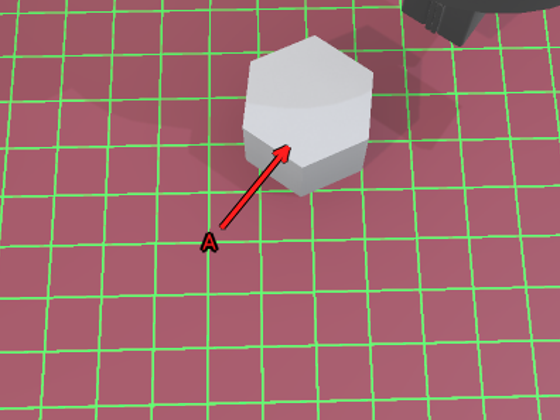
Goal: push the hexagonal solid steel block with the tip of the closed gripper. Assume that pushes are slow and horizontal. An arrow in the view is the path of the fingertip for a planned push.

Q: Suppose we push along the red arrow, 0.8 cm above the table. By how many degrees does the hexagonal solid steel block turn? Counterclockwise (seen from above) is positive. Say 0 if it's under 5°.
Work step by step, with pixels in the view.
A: The push goes from (222, 226) to (286, 148).
In the view, it goes mostly up.
The center of mass is at (307, 117). Projected to the push's height, it's at (307, 123).
The push's line passes through the center of mass.
Pushing up, through the center of mass, slides it with almost no turn.
Answer: 0
